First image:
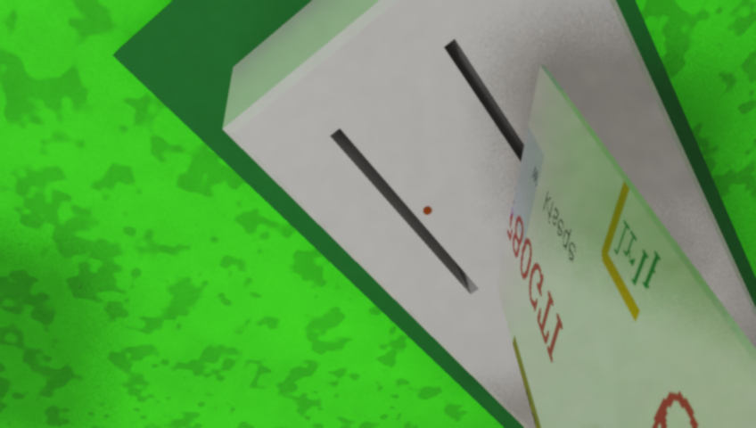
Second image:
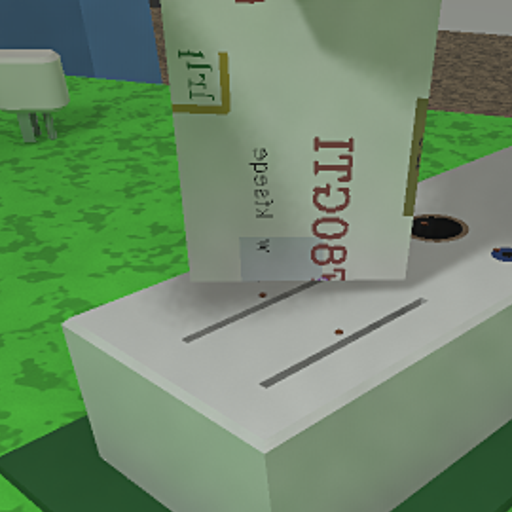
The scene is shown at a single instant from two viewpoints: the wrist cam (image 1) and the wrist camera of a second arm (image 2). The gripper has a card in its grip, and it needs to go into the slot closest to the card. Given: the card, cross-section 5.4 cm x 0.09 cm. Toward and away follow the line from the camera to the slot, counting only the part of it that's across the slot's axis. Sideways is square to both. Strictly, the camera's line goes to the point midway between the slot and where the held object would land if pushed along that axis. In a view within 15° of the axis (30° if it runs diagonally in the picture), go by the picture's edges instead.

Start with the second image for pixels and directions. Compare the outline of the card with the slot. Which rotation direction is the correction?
Counterclockwise
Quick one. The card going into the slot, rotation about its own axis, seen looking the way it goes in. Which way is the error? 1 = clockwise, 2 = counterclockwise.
1
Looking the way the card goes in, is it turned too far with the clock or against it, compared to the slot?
With it
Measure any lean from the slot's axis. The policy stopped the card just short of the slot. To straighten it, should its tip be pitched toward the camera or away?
Its tip should be pitched toward the camera.
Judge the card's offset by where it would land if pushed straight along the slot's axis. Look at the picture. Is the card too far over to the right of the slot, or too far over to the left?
right
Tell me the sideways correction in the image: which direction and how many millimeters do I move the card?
Left, 7 mm
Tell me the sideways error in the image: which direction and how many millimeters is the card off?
Right, 7 mm
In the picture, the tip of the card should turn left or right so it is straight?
right
